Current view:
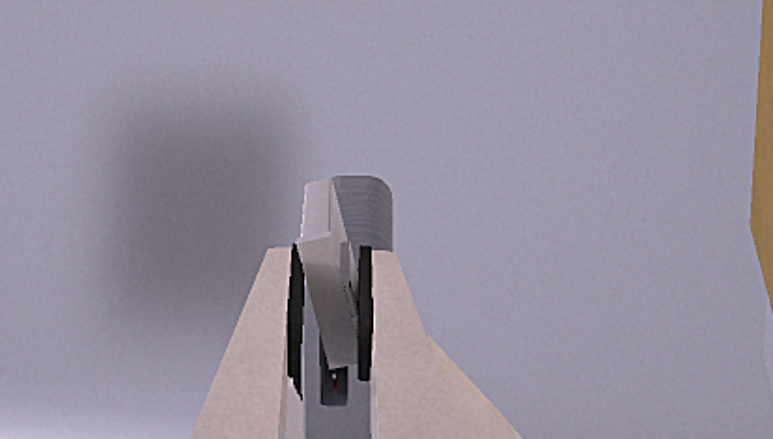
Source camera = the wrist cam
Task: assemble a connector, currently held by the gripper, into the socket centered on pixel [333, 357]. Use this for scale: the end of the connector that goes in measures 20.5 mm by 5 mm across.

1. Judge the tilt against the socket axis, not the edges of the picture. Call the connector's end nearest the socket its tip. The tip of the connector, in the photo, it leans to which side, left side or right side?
left
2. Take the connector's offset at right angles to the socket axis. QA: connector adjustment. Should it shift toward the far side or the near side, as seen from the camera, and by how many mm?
Far side, 25.9 mm
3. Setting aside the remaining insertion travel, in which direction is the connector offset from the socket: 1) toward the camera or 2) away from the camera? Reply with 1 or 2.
1
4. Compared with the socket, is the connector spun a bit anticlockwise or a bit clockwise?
anticlockwise
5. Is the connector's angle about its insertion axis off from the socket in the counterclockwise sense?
Yes.
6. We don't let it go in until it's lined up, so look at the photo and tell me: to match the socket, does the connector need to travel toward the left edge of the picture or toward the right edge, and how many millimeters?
Toward the right edge, 3.3 mm
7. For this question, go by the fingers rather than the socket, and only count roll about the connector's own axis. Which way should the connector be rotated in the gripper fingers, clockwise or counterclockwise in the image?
Clockwise
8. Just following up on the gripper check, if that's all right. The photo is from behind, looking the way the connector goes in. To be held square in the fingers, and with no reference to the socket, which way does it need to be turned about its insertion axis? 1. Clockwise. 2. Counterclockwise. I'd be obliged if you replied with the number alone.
1
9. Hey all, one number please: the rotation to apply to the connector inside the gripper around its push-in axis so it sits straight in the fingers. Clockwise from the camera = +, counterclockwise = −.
15°
